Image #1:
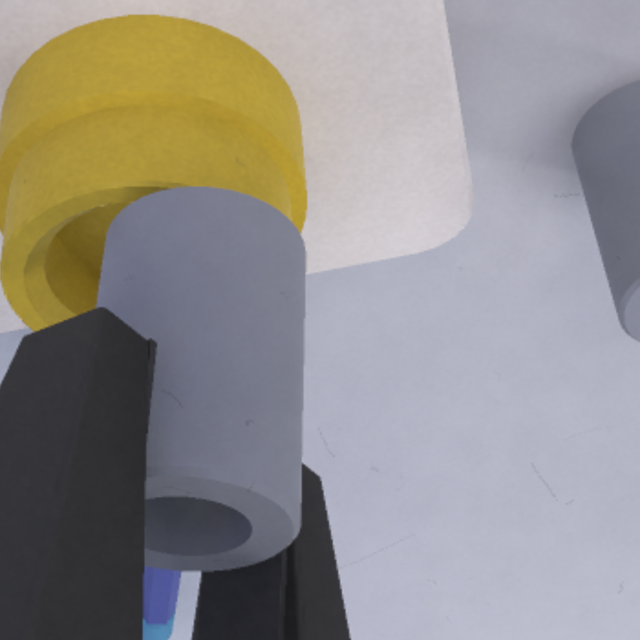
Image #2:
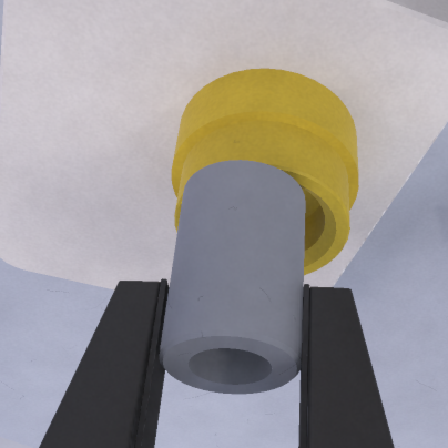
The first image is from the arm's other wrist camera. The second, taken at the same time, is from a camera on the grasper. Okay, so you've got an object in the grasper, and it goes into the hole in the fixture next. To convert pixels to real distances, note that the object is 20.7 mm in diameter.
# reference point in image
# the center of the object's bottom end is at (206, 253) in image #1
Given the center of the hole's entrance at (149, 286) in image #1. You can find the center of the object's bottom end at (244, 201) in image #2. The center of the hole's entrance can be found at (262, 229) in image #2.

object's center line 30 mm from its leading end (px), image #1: (184, 518)
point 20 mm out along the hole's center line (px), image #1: (145, 442)
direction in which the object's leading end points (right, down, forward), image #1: [0.02, -0.83, 0.56]
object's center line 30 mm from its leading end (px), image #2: (230, 362)
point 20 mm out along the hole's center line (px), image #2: (256, 321)
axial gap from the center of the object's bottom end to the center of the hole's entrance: 2 mm
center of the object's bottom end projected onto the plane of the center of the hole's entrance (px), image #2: (245, 192)
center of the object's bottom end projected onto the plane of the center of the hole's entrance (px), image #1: (205, 238)
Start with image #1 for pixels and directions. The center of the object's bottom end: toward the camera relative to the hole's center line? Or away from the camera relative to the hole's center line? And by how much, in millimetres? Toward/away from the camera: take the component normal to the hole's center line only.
toward, 8 mm
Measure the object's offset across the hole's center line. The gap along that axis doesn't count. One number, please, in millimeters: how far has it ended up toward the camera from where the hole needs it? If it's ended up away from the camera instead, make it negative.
+8 mm
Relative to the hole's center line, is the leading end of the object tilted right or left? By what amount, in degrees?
right, 4.1 degrees
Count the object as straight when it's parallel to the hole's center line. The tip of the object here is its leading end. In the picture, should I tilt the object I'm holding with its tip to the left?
Yes
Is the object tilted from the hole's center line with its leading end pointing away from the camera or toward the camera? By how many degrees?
toward, 2.7 degrees
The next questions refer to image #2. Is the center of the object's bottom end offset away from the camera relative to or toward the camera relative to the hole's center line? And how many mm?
toward, 9 mm
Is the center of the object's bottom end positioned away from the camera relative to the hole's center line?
no
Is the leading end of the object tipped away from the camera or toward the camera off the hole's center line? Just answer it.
toward
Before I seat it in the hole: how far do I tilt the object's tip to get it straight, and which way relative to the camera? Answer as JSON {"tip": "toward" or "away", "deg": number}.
{"tip": "away", "deg": 4.9}
